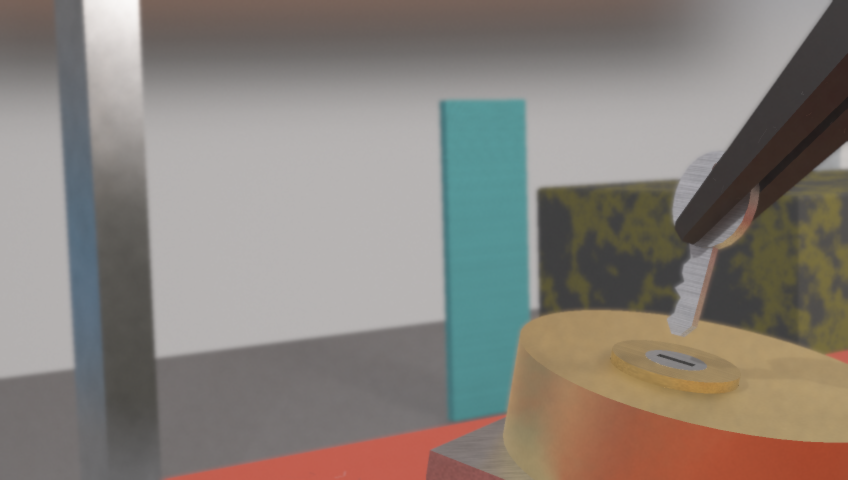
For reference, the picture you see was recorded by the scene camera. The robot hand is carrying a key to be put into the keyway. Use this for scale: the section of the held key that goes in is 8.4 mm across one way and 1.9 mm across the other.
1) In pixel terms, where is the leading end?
(677, 335)
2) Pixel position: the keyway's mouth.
(675, 360)
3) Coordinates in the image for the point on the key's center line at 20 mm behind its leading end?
(700, 252)
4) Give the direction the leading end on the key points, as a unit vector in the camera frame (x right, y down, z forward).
[-0.26, 0.96, 0.00]
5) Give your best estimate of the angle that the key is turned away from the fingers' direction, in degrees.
36°
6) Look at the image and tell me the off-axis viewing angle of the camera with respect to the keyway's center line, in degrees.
75°
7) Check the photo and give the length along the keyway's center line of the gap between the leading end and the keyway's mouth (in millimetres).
6.0 mm
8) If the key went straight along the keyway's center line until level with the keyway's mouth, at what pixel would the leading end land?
(673, 359)
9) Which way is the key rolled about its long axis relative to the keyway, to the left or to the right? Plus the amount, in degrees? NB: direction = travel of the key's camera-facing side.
left, 25°
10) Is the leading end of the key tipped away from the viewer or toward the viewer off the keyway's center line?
toward
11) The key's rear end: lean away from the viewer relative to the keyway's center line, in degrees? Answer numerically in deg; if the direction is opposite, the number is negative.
13
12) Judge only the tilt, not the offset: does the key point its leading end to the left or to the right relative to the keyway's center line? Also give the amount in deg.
left, 4°
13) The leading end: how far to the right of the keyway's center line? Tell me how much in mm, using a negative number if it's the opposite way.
-0.7
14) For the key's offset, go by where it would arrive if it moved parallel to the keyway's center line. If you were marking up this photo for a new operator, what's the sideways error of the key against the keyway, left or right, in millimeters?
Left, 0.7 mm
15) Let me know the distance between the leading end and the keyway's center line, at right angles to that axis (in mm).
0.7 mm
